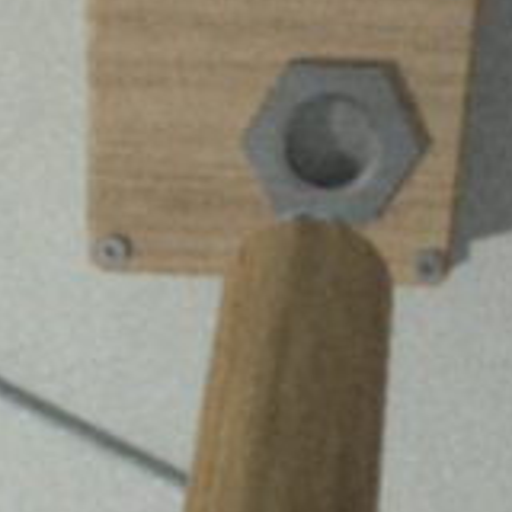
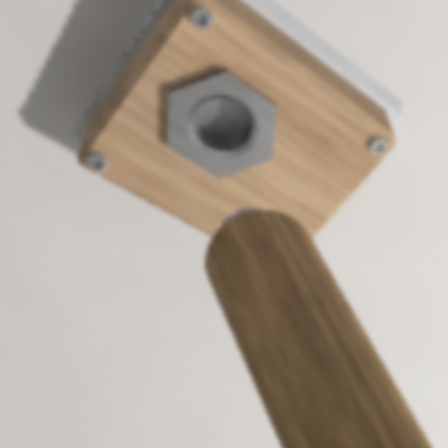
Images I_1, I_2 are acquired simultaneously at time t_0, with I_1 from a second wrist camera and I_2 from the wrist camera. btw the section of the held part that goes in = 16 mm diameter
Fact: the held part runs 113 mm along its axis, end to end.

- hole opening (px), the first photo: (329, 146)
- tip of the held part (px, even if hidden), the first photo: (312, 254)
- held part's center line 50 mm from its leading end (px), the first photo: (287, 453)
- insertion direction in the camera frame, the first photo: [0.03, -0.43, 0.90]
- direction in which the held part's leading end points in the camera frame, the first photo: [0.11, -0.61, 0.78]
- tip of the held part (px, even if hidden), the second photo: (249, 237)
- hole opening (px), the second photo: (222, 127)
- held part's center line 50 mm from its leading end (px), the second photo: (305, 346)
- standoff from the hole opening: 60.6 mm
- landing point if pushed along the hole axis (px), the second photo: (245, 125)
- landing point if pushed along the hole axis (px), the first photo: (303, 169)
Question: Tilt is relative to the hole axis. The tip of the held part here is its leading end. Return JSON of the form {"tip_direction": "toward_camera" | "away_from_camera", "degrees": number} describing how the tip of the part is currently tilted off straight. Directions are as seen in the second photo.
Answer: {"tip_direction": "away_from_camera", "degrees": 8}
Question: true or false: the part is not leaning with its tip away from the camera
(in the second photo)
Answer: false
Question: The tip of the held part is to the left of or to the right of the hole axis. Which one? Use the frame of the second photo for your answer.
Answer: right
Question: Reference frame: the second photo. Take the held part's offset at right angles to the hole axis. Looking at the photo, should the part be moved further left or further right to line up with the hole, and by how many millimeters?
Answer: Further left, 6.5 mm
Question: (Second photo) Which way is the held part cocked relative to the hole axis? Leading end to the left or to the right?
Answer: left
